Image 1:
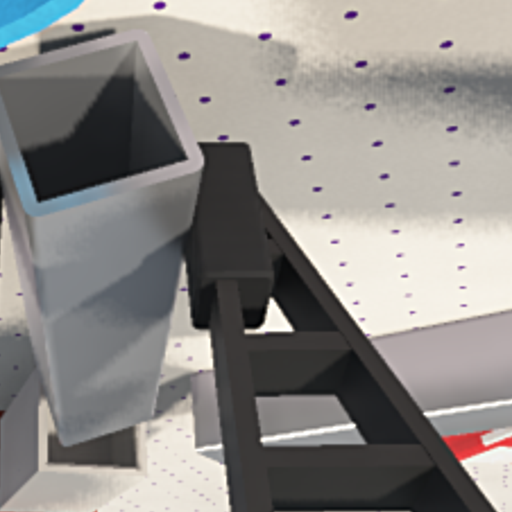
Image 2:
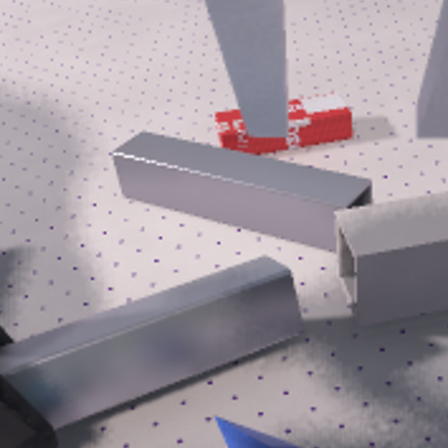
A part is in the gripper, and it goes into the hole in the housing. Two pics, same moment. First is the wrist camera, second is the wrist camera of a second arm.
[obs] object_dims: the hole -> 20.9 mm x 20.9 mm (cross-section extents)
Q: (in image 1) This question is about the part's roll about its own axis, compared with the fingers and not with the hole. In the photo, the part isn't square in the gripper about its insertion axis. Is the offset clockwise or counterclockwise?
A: Counterclockwise
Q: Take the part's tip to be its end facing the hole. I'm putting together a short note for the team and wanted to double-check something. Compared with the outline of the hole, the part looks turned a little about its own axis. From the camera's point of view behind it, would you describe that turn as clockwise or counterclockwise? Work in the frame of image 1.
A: Counterclockwise
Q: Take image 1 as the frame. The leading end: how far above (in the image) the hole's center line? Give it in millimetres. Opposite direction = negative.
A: 0.6
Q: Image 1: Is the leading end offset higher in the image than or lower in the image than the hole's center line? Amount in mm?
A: Higher, 0.6 mm
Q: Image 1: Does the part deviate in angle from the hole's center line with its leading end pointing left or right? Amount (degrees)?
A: Right, 16°
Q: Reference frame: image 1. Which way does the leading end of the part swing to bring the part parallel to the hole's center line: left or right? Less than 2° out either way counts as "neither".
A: Left
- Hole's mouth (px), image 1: [93, 418]
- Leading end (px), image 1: [93, 388]
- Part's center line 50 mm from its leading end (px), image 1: [92, 295]
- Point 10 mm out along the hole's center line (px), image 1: [105, 406]
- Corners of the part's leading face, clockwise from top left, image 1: [33, 358], [123, 331], [155, 418], [61, 448]
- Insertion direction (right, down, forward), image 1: [-0.25, 0.43, 0.87]
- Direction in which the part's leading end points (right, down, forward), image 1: [0.02, 0.43, 0.90]
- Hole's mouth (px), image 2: [346, 268]
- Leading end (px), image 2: [284, 293]
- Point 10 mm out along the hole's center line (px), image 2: [313, 274]
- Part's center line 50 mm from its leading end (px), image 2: [120, 353]
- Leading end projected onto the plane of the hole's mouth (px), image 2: [350, 280]
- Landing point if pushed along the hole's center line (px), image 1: [69, 414]
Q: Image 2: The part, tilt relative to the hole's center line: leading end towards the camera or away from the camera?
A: Away
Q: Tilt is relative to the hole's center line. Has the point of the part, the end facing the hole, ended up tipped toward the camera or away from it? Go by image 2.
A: Away from it
